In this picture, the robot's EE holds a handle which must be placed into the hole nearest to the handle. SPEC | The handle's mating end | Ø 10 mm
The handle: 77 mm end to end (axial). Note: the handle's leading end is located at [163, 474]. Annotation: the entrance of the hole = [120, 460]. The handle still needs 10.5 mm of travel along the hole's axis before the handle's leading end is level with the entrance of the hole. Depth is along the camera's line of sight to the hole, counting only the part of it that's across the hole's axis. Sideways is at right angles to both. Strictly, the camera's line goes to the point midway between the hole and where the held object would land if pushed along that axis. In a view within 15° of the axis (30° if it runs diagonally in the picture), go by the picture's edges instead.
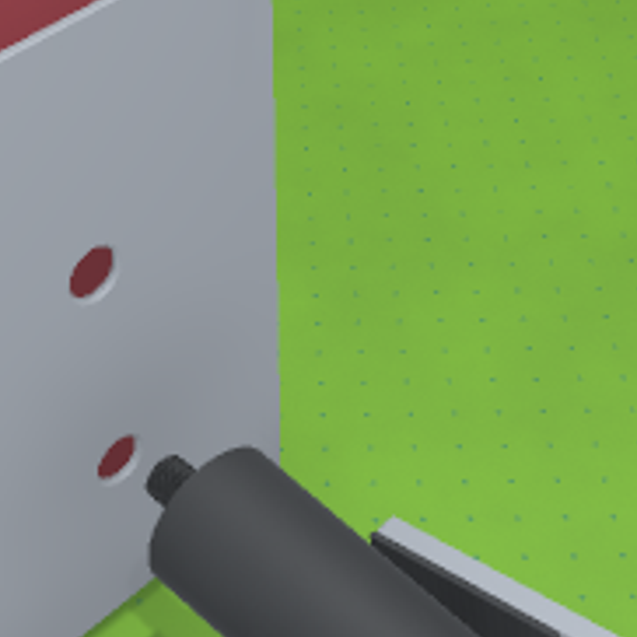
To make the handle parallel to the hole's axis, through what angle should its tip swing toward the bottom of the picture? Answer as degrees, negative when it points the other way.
1
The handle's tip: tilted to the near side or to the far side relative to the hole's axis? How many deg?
1° to the far side
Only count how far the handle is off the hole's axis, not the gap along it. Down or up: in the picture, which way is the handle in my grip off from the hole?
up
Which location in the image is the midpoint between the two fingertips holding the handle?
[319, 612]
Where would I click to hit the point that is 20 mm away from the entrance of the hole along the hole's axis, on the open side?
[187, 515]
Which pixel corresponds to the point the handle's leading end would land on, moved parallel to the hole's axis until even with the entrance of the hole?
[128, 446]
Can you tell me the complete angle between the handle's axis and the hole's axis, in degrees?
2
